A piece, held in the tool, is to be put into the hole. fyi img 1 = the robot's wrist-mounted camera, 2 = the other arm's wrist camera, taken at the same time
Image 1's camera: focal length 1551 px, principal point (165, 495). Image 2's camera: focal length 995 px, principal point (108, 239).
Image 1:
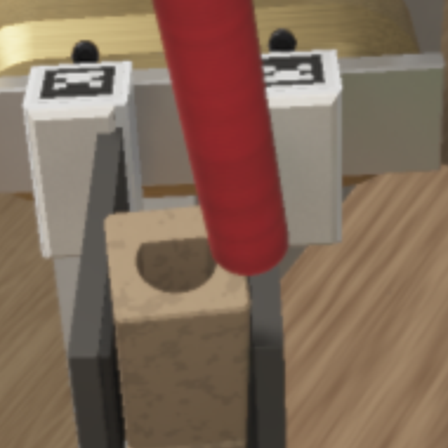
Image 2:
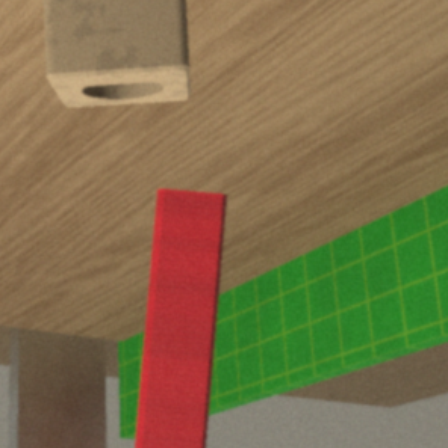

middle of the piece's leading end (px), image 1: (249, 242)
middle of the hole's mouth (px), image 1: (176, 259)
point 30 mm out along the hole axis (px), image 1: (169, 73)
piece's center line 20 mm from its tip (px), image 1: (226, 122)
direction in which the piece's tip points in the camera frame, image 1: [0.16, 0.42, 0.89]
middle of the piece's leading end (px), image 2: (192, 192)
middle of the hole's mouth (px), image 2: (122, 89)
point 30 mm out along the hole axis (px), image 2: (134, 353)
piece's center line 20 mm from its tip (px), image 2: (177, 359)
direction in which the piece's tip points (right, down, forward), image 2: [0.09, -1.00, 0.03]
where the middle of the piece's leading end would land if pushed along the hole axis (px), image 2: (187, 99)
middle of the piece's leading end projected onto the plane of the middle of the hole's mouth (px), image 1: (247, 304)

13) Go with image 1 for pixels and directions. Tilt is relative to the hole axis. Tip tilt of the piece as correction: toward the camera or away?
As correction, the tip should be tilted 3° toward the camera.

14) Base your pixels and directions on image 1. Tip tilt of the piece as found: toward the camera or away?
As found, the tip is tilted 3° away from the camera.

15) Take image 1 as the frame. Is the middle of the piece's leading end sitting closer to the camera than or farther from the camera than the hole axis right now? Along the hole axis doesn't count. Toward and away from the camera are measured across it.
closer

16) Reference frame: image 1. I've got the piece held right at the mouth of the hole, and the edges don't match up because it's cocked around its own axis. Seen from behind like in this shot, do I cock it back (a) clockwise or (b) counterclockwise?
b
